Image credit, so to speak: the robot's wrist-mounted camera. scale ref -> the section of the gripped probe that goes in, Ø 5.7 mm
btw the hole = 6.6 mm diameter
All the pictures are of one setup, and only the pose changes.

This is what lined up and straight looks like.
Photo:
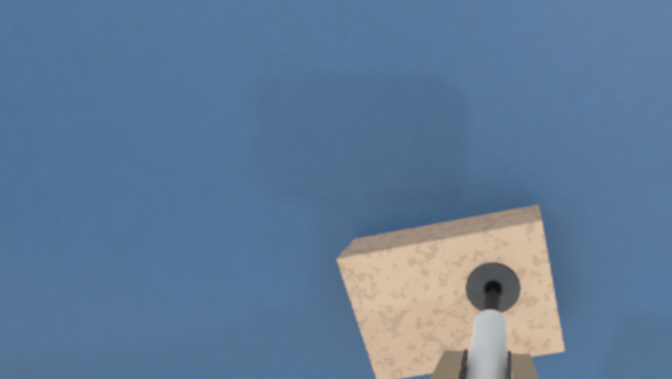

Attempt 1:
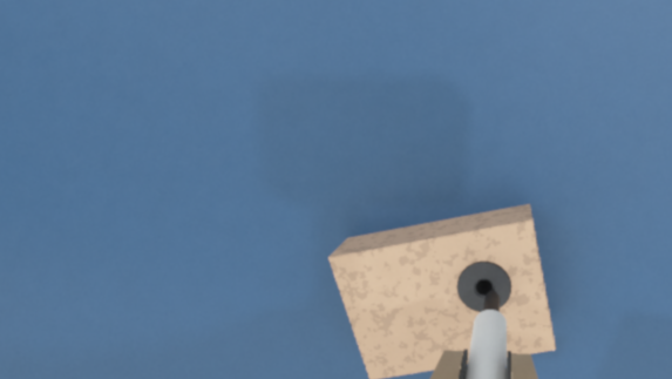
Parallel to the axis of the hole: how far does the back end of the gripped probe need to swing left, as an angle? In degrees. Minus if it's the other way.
0
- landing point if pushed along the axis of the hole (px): [493, 288]
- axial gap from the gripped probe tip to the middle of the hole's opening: 1.2 mm
